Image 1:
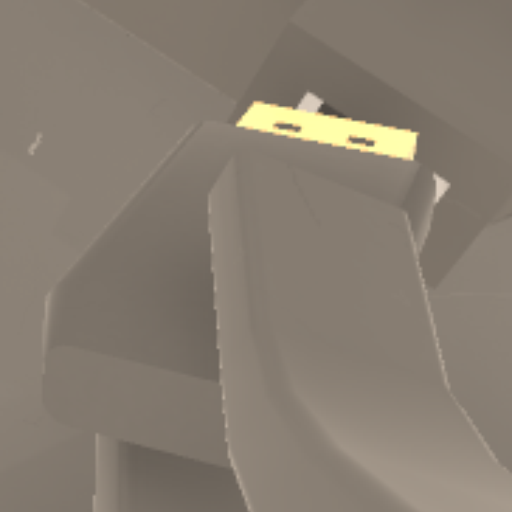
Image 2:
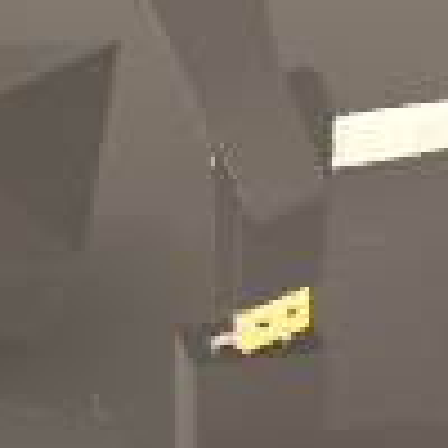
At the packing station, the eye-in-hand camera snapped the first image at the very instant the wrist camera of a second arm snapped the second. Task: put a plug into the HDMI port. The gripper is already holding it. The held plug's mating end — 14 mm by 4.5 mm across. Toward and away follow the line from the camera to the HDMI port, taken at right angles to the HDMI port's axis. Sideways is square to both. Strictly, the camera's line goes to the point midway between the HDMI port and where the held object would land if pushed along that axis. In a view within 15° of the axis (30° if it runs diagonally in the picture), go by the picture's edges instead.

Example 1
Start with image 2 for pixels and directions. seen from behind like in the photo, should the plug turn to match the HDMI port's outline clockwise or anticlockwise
clockwise
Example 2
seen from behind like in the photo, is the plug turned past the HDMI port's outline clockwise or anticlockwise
anticlockwise
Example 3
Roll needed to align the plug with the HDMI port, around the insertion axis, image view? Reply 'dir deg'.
cw 24
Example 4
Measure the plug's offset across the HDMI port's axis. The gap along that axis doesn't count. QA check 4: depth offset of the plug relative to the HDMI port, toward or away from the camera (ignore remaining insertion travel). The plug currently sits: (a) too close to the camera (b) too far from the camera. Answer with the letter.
b
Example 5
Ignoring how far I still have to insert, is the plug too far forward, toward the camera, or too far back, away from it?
It's too far back.
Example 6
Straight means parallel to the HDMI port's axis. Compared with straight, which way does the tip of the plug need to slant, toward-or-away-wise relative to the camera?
Toward the camera
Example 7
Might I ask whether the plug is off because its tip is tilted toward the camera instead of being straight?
No
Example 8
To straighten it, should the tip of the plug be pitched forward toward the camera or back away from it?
The tip should be pitched forward toward the camera.
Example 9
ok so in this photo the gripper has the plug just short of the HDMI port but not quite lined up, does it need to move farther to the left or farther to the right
farther to the left
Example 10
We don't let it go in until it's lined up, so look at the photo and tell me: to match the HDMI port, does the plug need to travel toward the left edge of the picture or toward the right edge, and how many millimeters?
Toward the left edge, 3.0 mm
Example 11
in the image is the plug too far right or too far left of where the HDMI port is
too far right
